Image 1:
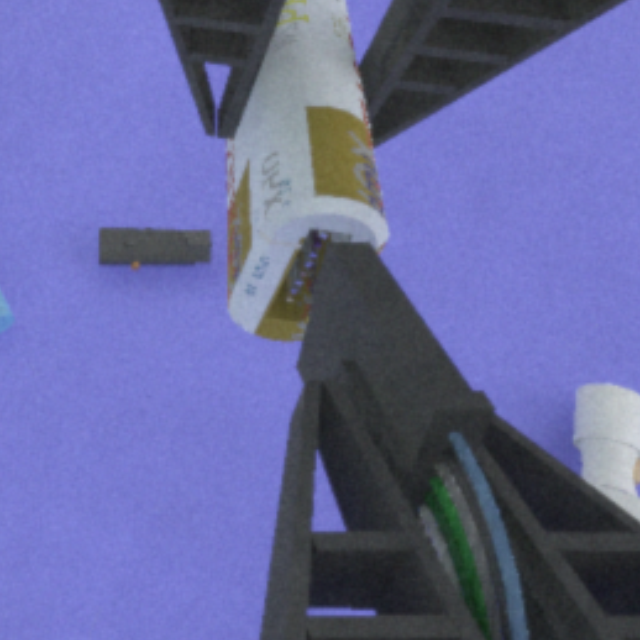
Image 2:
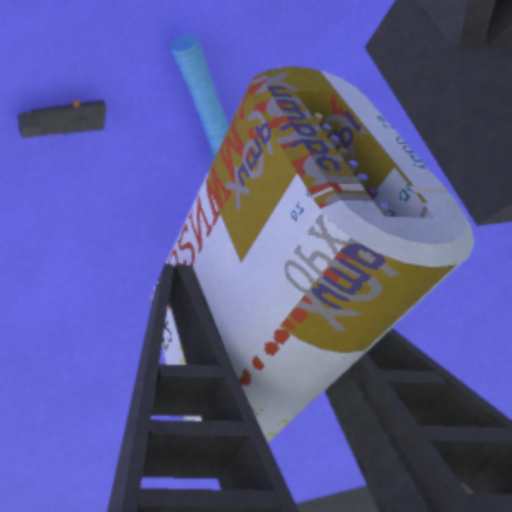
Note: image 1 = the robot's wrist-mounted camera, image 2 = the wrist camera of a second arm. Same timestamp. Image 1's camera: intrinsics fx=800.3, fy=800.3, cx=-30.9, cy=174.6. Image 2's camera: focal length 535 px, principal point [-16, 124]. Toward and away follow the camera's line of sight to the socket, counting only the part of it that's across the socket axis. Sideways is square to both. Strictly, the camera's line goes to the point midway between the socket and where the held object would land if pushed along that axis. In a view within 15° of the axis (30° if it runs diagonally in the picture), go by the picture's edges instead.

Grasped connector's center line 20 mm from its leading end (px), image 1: [408, 446]
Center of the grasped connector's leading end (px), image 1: [329, 306]
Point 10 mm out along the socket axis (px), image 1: [312, 345]
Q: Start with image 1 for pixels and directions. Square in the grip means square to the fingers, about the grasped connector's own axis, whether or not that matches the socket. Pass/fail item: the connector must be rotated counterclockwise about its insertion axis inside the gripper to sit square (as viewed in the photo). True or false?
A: False
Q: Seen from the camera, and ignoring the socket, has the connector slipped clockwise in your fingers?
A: No
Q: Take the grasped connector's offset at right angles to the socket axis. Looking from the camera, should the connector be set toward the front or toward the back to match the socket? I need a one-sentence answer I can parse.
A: It should be set toward the back.
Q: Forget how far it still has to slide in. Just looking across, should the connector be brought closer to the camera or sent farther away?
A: farther away
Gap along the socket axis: 8 mm
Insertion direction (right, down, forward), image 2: [-0.05, 0.76, 0.65]
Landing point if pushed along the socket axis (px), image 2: [387, 189]
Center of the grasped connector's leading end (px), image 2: [438, 125]
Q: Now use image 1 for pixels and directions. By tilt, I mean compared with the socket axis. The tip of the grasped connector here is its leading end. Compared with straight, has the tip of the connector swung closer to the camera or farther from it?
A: farther
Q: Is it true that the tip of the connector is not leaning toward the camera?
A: Yes
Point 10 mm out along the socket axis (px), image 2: [408, 70]
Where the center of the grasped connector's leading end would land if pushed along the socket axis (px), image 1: [323, 249]
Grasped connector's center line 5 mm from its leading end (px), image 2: [472, 91]
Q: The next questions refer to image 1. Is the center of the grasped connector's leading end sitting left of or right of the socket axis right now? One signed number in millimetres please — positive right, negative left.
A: 2
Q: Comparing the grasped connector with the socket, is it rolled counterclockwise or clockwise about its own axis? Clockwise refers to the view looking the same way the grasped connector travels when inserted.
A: Counterclockwise
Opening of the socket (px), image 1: [306, 278]
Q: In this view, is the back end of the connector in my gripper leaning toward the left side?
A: No
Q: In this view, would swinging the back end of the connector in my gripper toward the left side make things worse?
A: No
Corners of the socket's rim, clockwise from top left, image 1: [310, 227], [353, 234], [303, 323], [265, 316]
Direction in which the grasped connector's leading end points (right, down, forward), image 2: [0.14, 0.55, 0.82]
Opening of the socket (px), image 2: [355, 146]
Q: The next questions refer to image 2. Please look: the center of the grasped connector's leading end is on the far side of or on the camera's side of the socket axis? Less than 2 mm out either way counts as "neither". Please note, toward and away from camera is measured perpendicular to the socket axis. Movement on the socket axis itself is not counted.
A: Camera's side
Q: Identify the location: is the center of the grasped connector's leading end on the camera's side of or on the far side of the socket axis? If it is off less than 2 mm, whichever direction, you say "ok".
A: Camera's side
